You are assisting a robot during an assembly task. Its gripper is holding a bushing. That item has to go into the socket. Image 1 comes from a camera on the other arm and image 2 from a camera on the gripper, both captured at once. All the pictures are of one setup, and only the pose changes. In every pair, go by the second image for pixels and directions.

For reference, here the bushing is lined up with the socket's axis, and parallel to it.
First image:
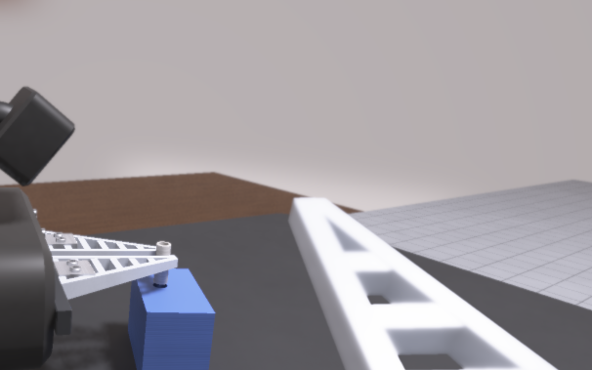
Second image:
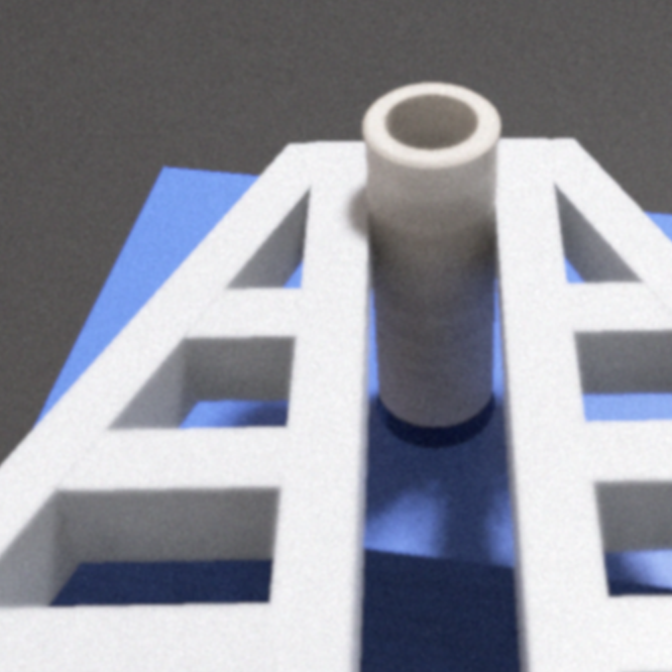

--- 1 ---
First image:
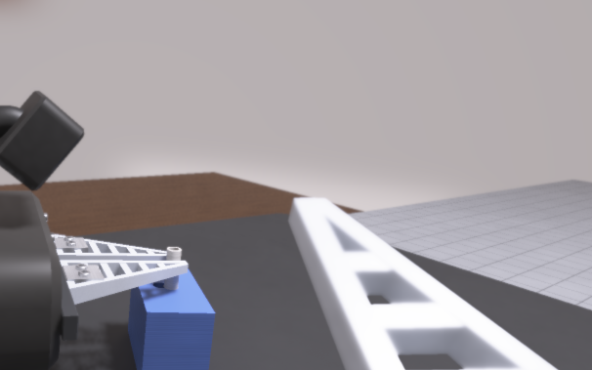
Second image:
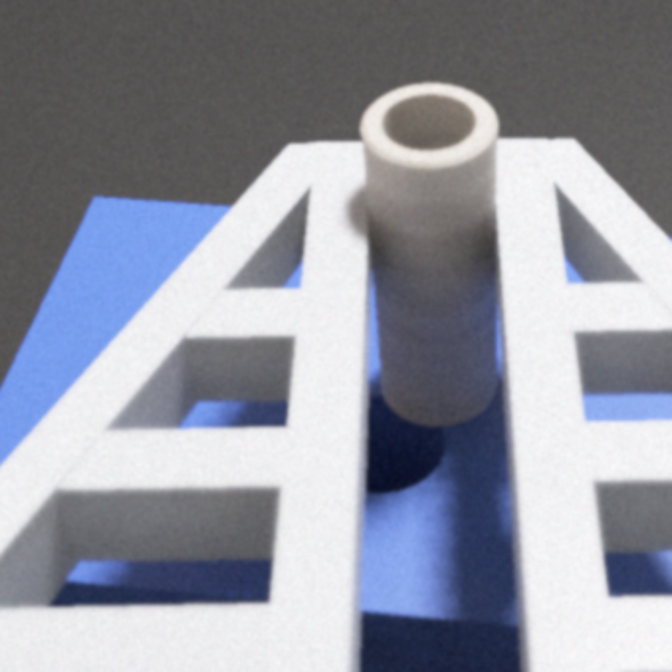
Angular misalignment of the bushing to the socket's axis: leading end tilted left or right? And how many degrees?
right, 1°

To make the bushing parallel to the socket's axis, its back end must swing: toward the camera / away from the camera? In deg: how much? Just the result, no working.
0°

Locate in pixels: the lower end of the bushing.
[439, 381]

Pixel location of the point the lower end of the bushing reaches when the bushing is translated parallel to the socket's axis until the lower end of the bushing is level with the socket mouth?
[439, 383]

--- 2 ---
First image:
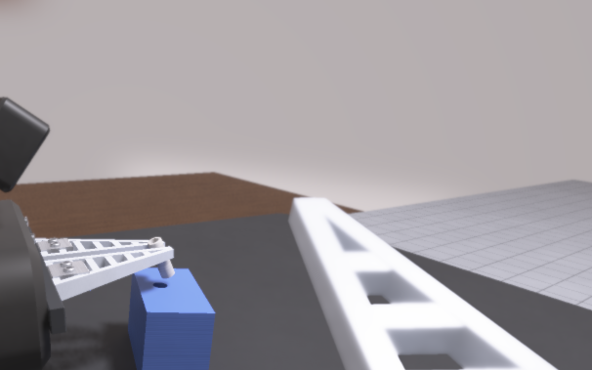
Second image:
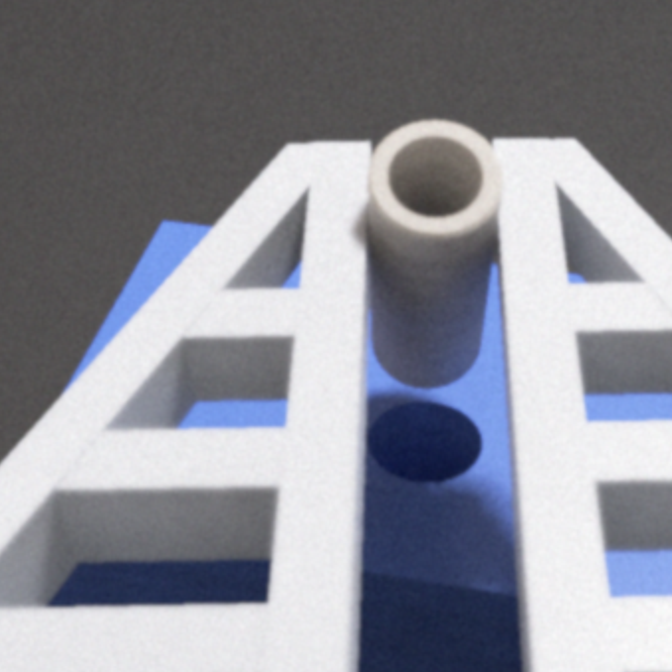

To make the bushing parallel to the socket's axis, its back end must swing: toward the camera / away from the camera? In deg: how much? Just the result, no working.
away, 26°

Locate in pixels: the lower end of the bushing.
[426, 337]

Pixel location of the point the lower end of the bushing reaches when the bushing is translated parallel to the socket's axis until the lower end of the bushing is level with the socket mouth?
[422, 401]

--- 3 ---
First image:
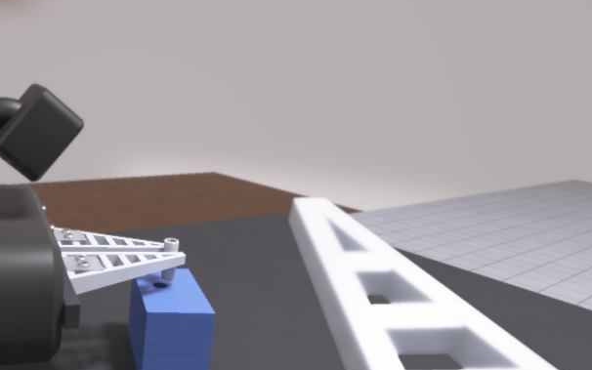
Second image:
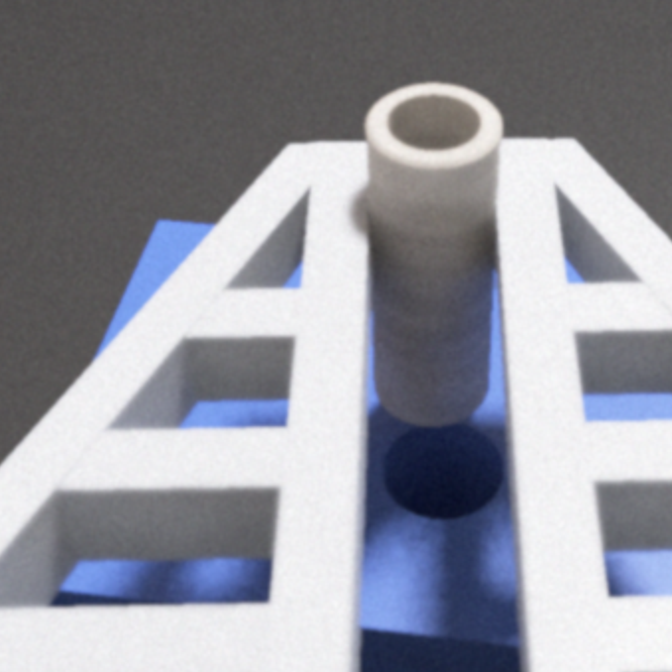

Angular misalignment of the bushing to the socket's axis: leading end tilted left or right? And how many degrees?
left, 1°

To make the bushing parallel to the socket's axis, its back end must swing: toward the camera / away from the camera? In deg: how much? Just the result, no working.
0°

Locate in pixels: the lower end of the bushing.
[431, 380]

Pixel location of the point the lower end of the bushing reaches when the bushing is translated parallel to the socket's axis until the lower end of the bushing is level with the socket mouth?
[432, 417]

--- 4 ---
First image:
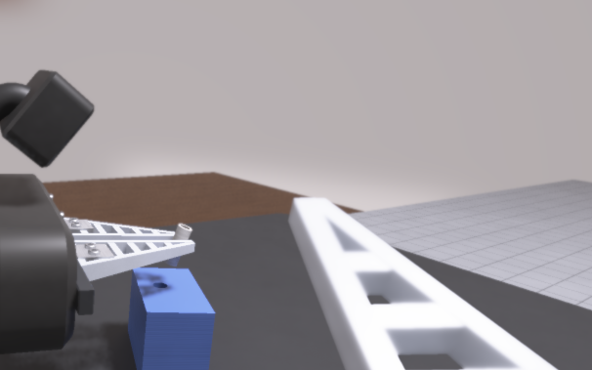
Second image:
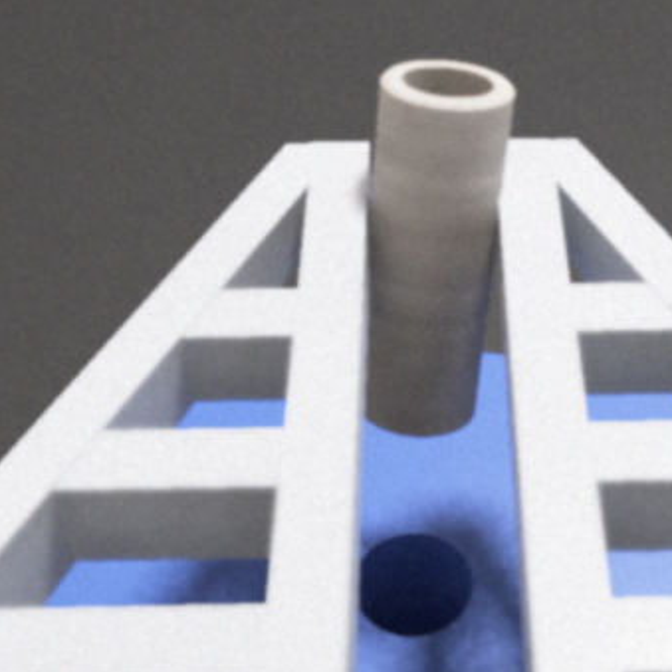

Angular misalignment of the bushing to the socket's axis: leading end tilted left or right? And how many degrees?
left, 7°

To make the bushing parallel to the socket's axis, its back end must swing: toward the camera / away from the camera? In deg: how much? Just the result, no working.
toward, 16°

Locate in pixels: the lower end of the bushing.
[415, 402]

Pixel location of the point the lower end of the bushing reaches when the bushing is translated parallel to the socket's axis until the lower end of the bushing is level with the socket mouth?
[419, 529]
